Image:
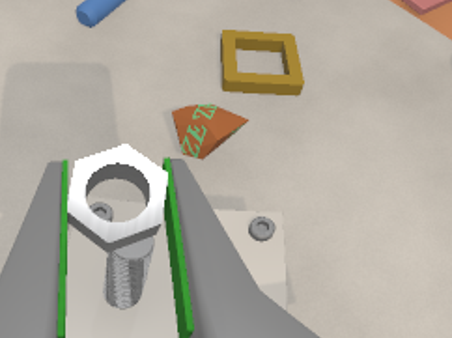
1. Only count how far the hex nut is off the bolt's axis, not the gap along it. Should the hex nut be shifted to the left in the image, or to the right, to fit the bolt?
It should be shifted to the right.

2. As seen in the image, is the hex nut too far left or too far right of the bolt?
Too far left

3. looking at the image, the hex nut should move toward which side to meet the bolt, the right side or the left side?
the right side

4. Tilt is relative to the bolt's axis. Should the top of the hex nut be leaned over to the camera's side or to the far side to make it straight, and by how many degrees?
To the far side, 16 degrees.

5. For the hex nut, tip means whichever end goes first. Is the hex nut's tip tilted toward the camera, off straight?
No.

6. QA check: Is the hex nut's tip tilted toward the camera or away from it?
The tip is tilted 16° away from the camera.

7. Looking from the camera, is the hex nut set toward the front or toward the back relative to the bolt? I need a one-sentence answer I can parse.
It is set toward the front.

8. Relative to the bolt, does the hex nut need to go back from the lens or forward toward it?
Back from the lens, 4 mm.

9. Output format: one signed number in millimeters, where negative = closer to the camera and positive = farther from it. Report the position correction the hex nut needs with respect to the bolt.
4
